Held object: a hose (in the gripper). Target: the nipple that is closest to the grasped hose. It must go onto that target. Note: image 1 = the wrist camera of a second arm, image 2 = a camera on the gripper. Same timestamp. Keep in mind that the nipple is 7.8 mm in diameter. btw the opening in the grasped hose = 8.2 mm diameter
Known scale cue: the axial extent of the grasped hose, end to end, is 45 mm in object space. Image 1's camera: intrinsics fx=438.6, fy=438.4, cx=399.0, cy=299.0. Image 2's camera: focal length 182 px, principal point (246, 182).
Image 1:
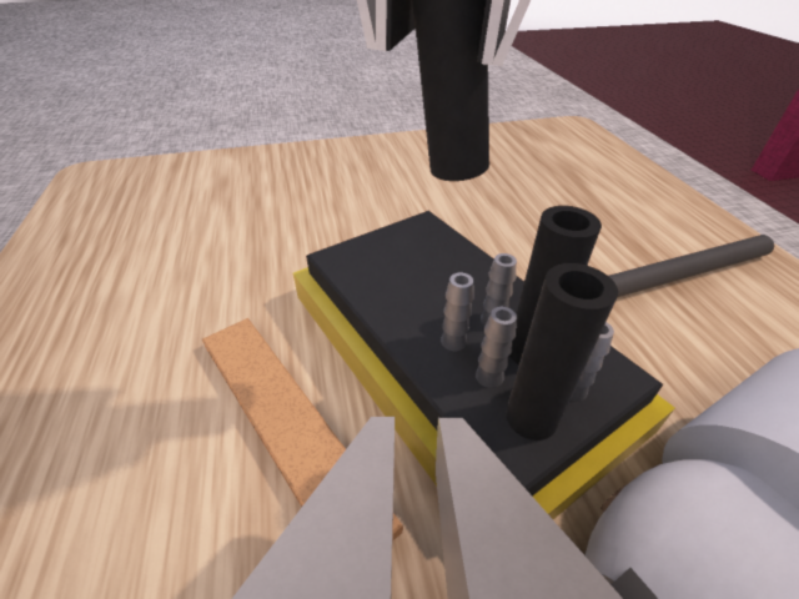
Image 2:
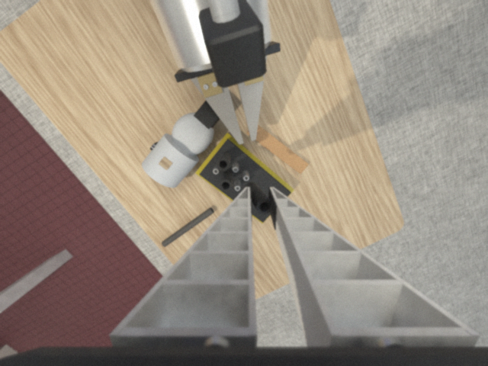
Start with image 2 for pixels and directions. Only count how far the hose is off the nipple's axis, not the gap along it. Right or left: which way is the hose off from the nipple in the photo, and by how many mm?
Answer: Right, 3 mm

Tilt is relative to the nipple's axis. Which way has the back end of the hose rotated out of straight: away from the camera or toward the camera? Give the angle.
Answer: Away from the camera, 2.2°

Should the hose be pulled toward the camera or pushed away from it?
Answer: pulled

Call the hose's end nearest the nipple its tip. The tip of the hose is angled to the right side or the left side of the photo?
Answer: It is angled to the left side.

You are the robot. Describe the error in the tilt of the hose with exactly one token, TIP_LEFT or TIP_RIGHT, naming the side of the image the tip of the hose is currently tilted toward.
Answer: TIP_LEFT

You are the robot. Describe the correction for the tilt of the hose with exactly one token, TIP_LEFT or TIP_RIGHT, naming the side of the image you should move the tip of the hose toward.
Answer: TIP_RIGHT
